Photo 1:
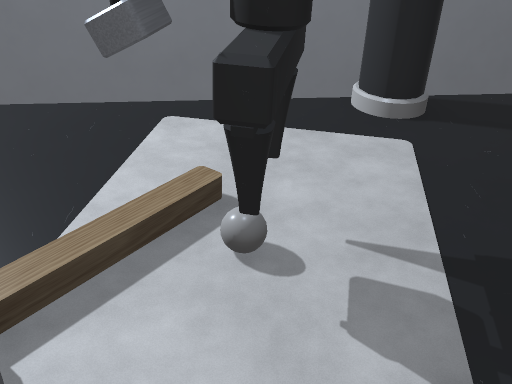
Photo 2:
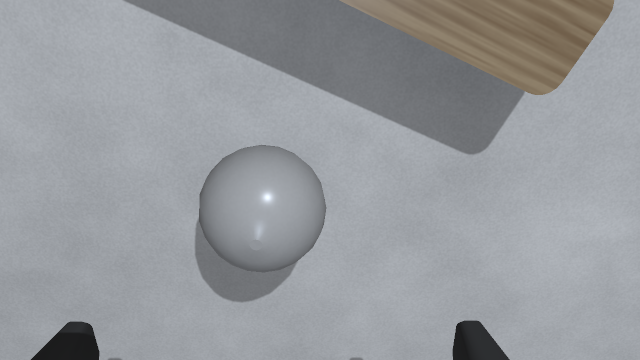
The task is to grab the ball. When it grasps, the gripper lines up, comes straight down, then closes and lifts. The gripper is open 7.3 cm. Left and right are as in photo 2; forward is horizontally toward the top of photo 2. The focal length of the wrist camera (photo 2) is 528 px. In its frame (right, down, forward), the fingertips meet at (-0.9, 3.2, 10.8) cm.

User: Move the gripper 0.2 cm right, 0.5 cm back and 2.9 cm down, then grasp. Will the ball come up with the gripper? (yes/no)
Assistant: no

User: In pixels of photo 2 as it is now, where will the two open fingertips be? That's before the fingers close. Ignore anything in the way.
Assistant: (148, 271) and (433, 270)
